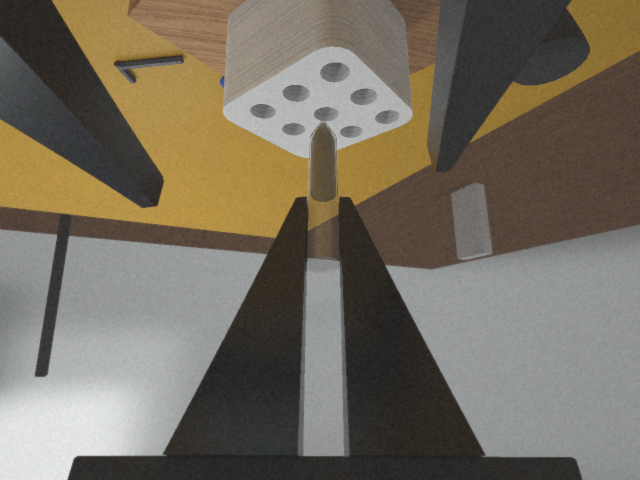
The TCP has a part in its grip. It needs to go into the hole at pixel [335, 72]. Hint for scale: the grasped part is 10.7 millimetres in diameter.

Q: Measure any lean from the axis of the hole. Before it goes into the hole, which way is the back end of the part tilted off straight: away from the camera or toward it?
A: The back end is tilted 19° toward the camera.
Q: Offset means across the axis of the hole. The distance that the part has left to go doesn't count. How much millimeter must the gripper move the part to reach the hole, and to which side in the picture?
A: 5.6 mm to the right
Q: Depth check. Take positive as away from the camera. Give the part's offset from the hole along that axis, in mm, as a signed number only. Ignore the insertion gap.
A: -11.8
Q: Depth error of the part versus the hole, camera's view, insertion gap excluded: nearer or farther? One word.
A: nearer
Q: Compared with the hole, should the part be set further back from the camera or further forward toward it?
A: Further back
